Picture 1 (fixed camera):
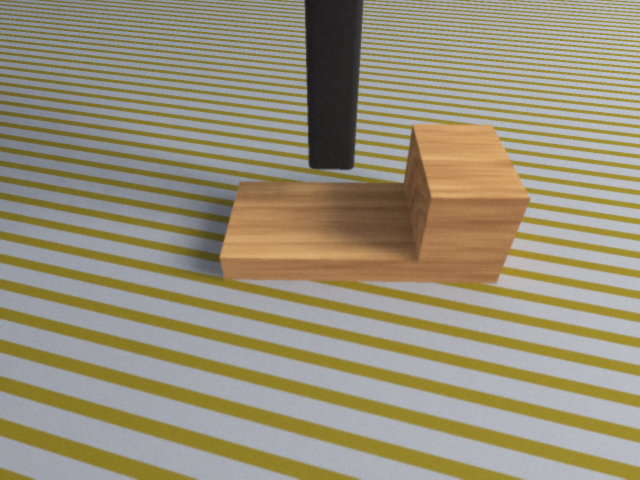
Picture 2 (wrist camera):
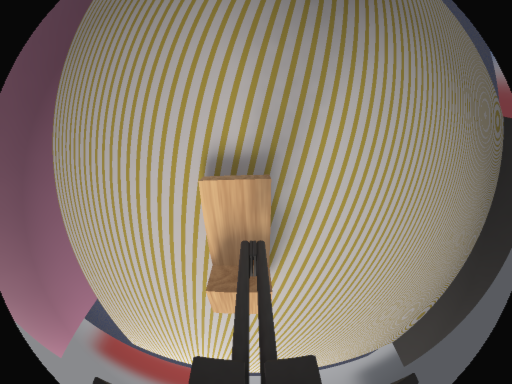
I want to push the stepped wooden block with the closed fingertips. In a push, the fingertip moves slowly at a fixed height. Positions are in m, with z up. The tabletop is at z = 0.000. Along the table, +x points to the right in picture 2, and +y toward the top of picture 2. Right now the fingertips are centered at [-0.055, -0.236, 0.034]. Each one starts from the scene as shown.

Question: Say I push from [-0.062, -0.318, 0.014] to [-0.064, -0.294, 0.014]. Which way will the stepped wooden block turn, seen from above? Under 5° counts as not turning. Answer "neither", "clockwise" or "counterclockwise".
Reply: neither

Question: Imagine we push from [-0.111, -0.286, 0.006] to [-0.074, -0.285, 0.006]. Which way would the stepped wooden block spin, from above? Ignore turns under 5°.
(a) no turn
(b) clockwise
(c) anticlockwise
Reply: c

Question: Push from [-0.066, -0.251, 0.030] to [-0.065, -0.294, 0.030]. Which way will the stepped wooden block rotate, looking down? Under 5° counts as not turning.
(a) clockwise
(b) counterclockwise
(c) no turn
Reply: c

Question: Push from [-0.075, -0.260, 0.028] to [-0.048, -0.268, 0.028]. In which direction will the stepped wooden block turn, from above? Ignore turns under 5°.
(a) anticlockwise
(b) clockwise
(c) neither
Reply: c

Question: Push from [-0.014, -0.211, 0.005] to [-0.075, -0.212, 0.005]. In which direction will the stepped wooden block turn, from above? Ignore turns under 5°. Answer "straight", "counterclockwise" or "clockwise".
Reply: counterclockwise

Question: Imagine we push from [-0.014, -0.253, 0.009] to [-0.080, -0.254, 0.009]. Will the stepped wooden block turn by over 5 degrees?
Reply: Yes
